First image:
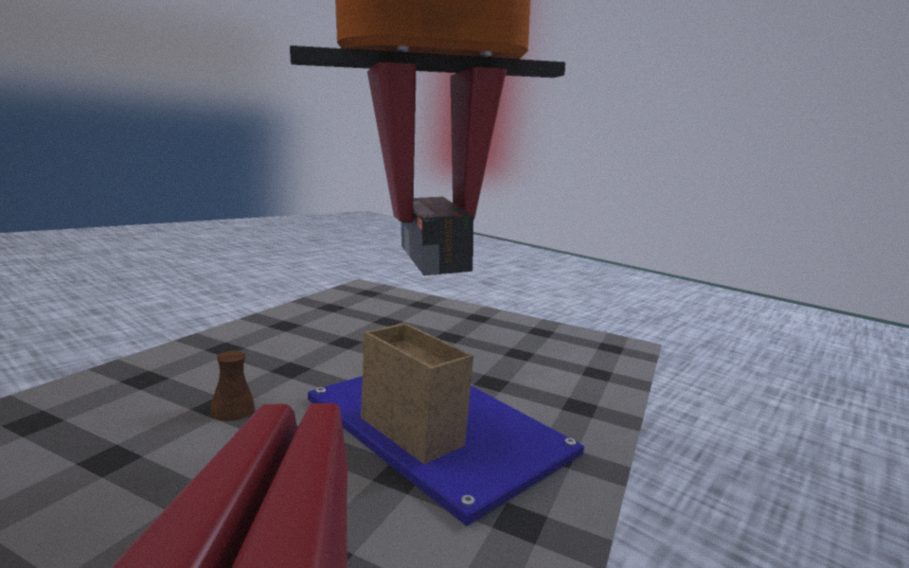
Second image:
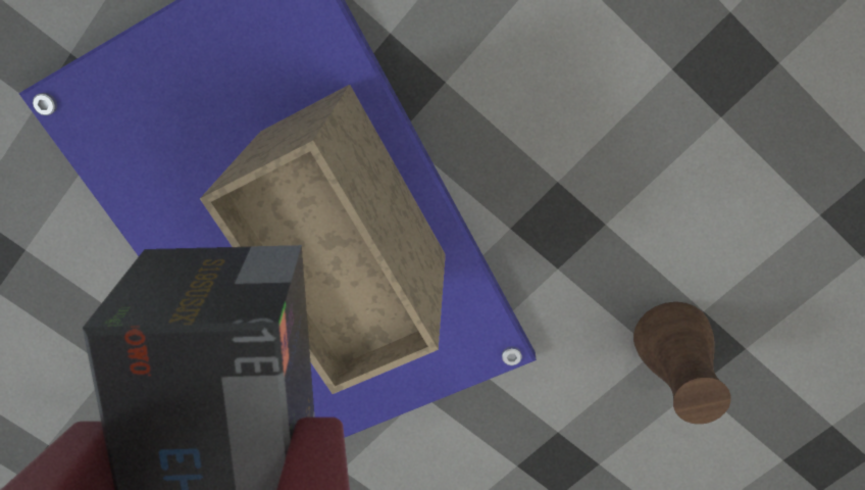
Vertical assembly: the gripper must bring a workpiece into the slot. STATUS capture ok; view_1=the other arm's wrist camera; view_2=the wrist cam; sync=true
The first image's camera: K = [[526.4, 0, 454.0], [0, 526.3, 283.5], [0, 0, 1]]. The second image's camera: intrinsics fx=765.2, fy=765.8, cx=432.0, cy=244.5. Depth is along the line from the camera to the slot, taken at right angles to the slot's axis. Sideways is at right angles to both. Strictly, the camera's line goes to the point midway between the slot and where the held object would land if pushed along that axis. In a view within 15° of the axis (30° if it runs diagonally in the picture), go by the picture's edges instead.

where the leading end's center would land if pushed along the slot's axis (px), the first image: (428, 345)
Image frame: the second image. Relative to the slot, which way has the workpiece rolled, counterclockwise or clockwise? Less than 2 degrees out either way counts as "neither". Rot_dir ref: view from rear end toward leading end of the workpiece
clockwise
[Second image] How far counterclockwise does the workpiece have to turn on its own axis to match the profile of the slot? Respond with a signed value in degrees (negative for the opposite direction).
27
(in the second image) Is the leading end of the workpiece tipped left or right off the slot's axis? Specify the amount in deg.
left, 4 degrees
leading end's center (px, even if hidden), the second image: (241, 388)
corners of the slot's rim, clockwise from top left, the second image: (210, 202), (310, 151), (428, 346), (334, 386)
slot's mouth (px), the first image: (417, 343)
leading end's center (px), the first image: (434, 258)
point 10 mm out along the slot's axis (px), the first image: (418, 324)
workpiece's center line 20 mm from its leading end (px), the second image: (213, 469)
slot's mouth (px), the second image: (323, 277)
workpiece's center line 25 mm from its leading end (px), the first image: (434, 206)
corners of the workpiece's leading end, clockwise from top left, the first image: (403, 247), (443, 245), (470, 271), (424, 275)
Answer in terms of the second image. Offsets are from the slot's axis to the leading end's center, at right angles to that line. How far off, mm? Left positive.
5.7 mm
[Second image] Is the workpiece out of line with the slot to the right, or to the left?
left
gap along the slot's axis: 44.0 mm
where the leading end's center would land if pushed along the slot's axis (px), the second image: (298, 265)
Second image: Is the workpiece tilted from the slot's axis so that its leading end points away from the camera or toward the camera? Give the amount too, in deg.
away, 5 degrees
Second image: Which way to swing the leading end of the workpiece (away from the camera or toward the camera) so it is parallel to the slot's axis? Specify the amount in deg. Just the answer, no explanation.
toward, 5 degrees
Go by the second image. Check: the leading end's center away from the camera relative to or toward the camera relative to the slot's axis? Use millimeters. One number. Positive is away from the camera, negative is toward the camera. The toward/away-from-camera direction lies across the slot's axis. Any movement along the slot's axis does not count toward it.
-0.2
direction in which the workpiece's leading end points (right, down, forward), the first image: [0.00, 0.94, 0.33]
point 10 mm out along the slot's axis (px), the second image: (314, 299)
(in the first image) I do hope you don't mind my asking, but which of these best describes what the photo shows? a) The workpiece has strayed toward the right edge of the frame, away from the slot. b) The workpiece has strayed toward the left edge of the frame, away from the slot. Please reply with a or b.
a
